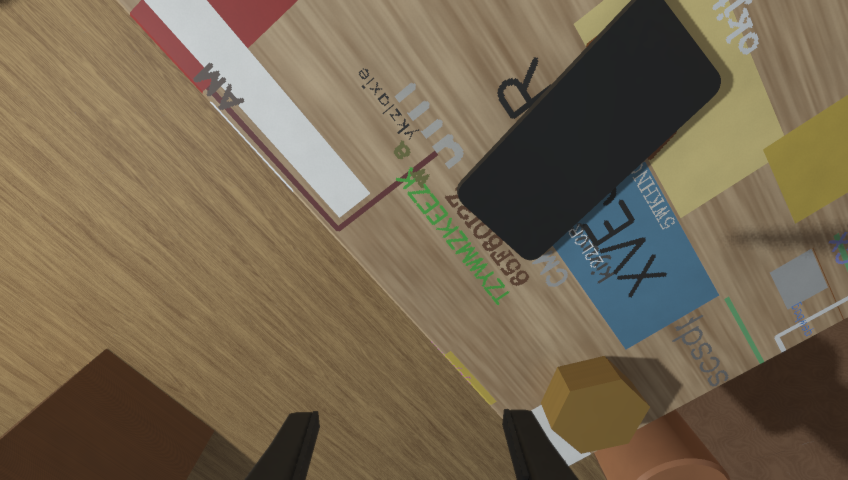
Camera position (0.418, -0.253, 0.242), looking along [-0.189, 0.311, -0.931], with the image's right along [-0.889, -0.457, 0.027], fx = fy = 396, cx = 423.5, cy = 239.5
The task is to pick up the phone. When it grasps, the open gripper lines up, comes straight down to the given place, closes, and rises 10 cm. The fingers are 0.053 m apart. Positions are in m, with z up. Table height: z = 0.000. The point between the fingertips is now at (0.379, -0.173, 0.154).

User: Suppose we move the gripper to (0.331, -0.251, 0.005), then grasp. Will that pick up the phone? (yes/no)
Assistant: no

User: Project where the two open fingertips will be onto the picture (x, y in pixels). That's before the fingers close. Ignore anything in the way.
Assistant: (497, 160) and (584, 161)
